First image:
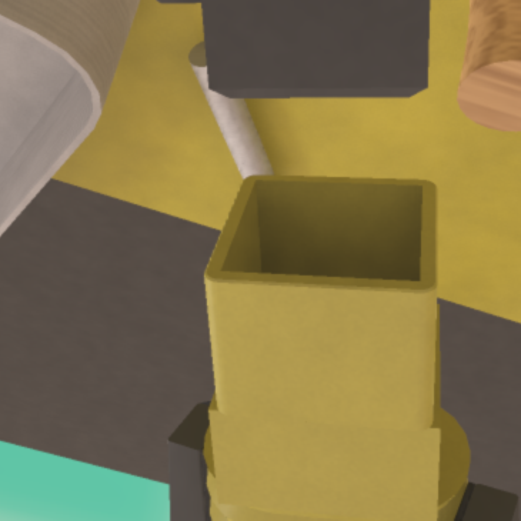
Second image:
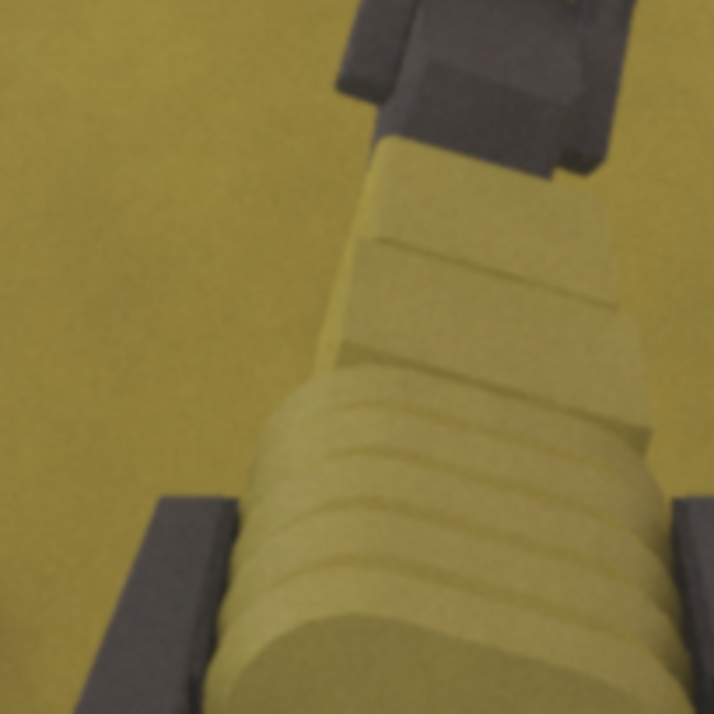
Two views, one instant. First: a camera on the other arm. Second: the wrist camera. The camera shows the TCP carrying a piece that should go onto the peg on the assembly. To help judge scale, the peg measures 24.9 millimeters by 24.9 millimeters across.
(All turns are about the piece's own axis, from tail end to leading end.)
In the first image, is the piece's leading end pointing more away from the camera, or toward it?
Toward
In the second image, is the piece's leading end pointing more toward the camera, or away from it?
Away
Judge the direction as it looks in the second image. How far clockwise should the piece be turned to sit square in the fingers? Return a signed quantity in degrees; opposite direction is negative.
-16
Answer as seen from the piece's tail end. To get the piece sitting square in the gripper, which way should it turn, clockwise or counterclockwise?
Counterclockwise
